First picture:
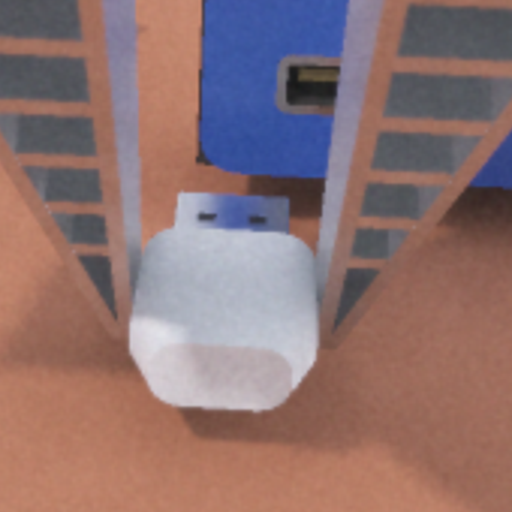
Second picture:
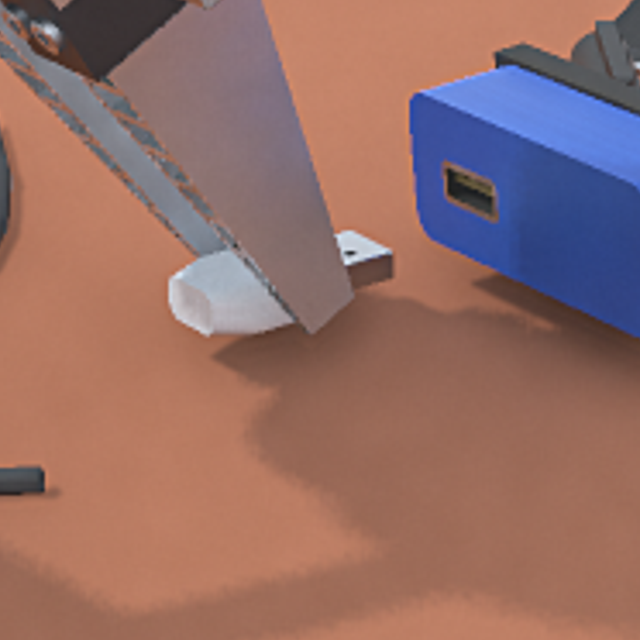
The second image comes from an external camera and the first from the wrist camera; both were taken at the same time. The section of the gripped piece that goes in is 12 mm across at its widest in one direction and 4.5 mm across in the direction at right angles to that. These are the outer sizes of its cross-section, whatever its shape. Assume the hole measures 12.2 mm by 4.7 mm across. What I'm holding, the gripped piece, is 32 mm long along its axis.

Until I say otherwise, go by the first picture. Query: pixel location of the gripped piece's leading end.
(233, 212)
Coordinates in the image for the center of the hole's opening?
(342, 87)
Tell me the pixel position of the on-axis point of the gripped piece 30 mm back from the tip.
(220, 365)
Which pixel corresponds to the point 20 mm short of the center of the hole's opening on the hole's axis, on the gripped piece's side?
(347, 172)
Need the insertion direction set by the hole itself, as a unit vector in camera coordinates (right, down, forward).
[0.05, -0.62, 0.78]
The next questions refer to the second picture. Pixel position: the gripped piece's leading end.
(372, 253)
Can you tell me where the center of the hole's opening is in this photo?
(470, 191)
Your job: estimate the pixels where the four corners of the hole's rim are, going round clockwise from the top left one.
(446, 166), (492, 187), (494, 216), (448, 195)
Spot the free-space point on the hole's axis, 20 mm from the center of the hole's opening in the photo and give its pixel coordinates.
(358, 226)
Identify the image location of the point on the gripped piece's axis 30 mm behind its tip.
(202, 302)
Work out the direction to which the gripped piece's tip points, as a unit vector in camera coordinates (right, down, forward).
[0.82, -0.26, 0.50]
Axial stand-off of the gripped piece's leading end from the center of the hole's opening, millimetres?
11 mm
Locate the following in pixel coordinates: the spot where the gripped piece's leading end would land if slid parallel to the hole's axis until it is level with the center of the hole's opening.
(433, 234)
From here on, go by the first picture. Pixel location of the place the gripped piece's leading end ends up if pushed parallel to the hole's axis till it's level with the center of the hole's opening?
(236, 164)
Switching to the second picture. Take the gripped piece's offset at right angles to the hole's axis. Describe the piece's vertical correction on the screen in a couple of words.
Move it up
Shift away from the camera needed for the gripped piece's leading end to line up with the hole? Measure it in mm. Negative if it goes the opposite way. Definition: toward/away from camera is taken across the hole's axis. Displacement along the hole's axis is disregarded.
-14
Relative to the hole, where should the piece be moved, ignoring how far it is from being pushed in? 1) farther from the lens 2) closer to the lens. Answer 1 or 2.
2
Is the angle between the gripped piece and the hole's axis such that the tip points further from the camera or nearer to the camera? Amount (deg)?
further, 0.3°
